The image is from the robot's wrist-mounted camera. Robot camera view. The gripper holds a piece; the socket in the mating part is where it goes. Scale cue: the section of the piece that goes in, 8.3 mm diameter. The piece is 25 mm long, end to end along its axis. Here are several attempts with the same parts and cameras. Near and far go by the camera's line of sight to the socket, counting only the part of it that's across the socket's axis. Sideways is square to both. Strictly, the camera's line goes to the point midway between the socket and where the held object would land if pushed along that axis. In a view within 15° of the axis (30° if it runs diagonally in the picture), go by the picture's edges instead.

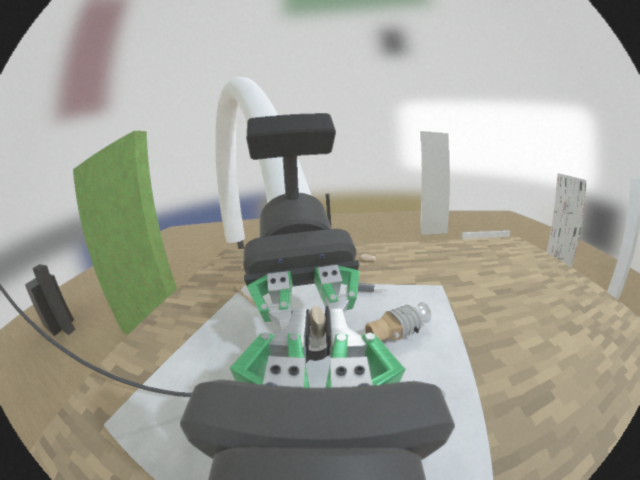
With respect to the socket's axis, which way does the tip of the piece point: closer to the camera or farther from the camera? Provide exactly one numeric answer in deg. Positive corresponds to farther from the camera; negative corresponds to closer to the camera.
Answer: 0
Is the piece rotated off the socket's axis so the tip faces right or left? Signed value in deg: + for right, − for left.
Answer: 0
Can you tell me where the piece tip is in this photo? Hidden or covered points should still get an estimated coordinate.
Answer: [317, 332]
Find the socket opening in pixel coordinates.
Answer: [315, 333]
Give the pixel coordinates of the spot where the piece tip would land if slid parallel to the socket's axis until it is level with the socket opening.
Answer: [317, 334]

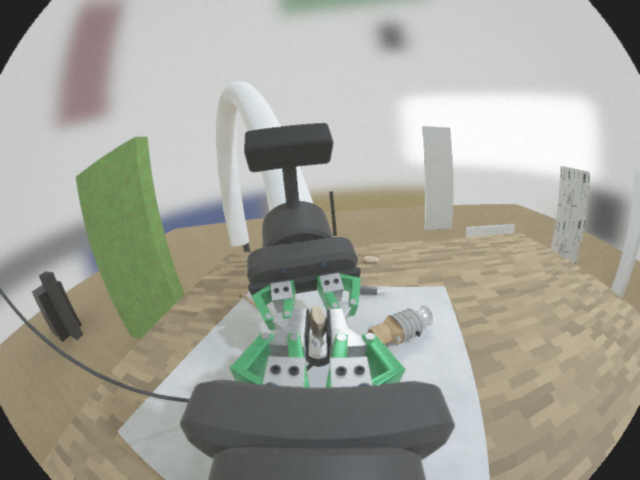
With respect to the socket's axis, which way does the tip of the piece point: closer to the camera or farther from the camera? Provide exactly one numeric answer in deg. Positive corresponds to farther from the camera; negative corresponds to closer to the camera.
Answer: -1
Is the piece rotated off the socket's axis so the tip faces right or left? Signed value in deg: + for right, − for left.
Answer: -2
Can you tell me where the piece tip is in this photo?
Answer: [317, 332]
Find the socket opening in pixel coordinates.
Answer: [317, 341]
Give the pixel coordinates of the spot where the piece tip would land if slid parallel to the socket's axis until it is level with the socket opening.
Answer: [318, 339]

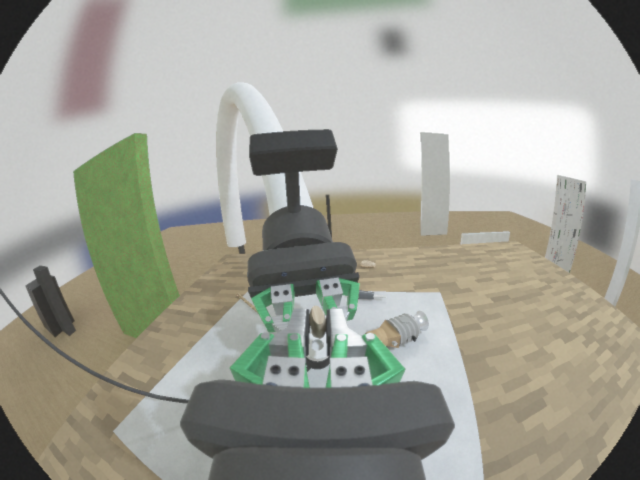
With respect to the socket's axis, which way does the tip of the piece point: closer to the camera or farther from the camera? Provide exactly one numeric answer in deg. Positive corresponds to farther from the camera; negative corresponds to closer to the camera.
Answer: 0
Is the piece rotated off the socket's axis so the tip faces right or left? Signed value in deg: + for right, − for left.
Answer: 0
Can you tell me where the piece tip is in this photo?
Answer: [317, 332]
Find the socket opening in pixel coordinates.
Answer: [317, 344]
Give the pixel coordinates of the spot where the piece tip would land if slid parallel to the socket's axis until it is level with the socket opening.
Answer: [317, 341]

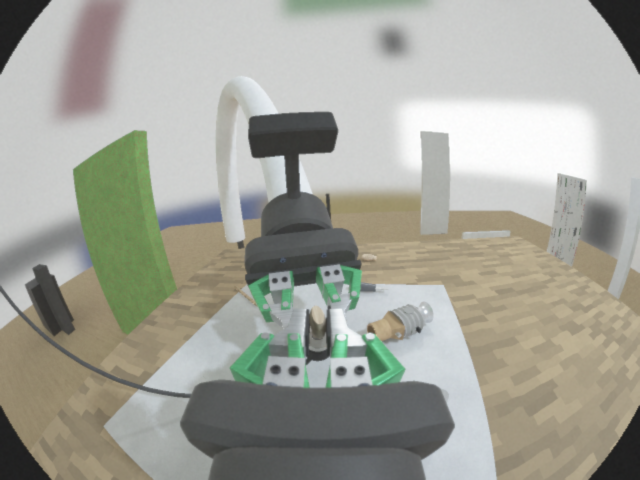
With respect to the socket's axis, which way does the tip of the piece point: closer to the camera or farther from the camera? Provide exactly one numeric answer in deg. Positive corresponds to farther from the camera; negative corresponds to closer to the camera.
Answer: 0
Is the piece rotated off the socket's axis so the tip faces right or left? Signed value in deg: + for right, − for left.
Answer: 0
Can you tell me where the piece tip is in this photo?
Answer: [317, 332]
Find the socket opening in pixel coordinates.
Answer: [317, 333]
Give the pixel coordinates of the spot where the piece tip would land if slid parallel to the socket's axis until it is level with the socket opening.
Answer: [317, 333]

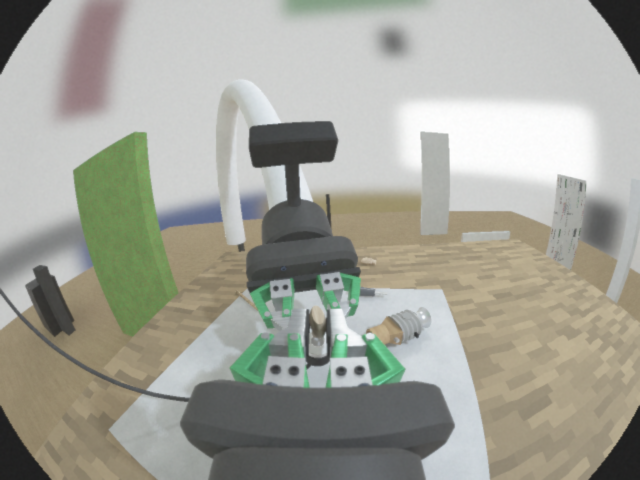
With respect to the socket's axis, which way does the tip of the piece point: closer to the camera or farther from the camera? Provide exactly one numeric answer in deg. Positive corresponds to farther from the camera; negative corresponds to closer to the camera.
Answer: 0
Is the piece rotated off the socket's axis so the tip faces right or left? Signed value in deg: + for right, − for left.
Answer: 0
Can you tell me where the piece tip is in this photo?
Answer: [317, 332]
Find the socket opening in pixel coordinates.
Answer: [317, 340]
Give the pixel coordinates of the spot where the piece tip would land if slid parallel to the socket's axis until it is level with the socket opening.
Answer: [317, 338]

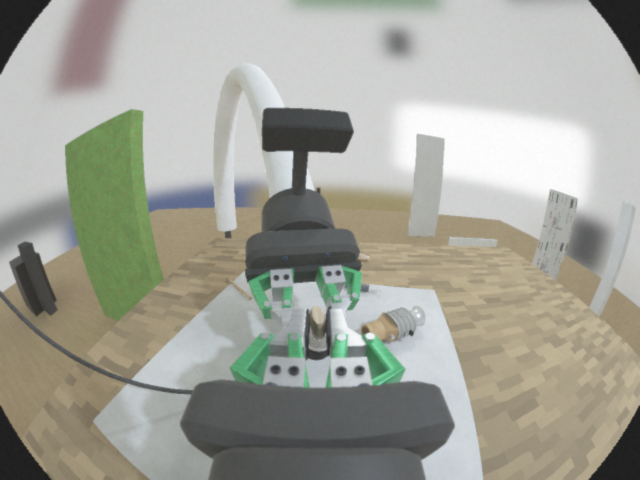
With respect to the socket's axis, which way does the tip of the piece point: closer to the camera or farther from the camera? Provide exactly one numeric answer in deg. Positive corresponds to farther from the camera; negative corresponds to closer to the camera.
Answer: 0
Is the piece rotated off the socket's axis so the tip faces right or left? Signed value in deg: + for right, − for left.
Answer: 6
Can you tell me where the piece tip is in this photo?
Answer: [317, 332]
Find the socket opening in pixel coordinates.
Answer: [319, 333]
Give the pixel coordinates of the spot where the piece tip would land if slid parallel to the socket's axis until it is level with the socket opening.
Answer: [317, 334]

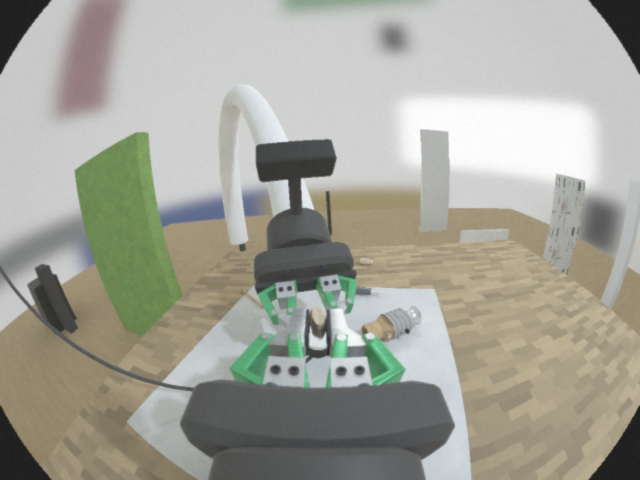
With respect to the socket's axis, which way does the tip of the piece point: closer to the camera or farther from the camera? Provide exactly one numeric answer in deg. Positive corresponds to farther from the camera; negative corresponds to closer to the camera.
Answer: 1
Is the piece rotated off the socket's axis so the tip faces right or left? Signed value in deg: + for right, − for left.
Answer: 0
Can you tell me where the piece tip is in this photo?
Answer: [317, 332]
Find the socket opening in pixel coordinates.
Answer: [318, 335]
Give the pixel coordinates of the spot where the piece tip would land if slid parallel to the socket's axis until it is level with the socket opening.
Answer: [317, 347]

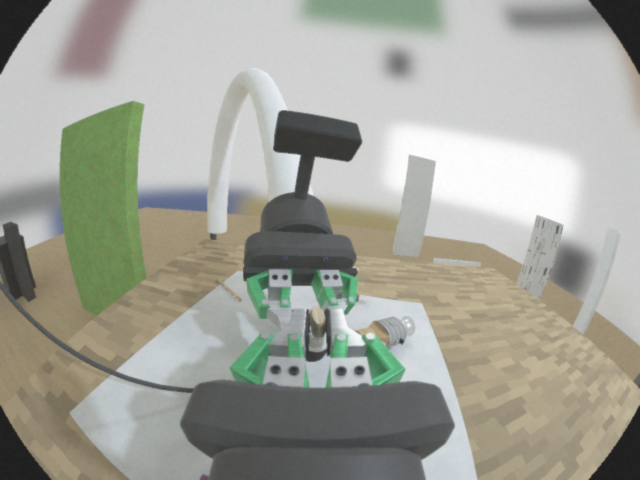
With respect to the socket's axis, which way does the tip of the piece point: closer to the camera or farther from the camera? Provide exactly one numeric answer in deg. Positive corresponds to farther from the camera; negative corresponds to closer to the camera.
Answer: 6
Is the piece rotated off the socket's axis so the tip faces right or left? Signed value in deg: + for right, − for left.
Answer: 10
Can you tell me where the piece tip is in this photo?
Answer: [317, 332]
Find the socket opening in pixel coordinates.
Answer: [316, 334]
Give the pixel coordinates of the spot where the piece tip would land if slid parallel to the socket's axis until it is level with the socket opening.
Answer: [316, 334]
